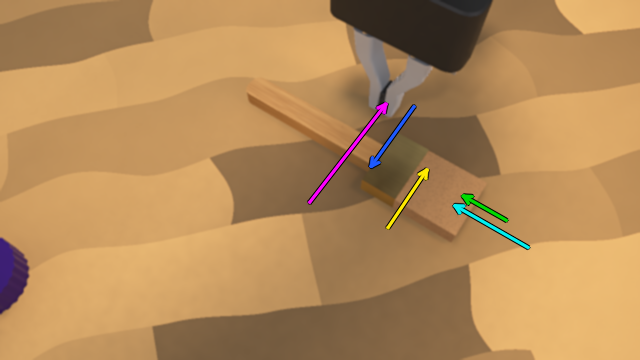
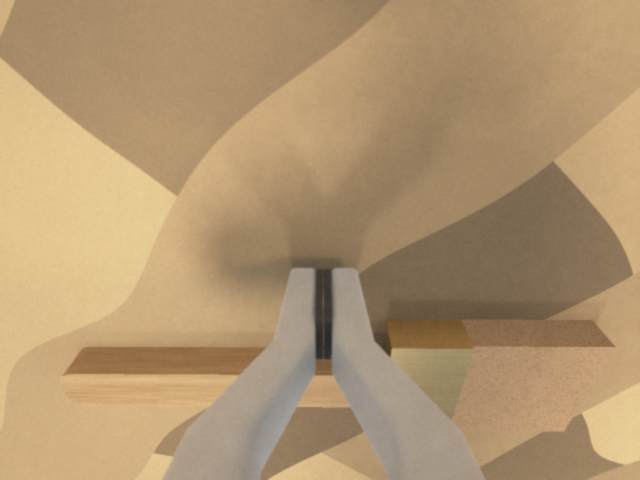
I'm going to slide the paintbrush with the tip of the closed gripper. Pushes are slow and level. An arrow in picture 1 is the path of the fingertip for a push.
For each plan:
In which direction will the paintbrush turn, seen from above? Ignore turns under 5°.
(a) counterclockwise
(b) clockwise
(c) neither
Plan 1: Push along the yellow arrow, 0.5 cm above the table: a
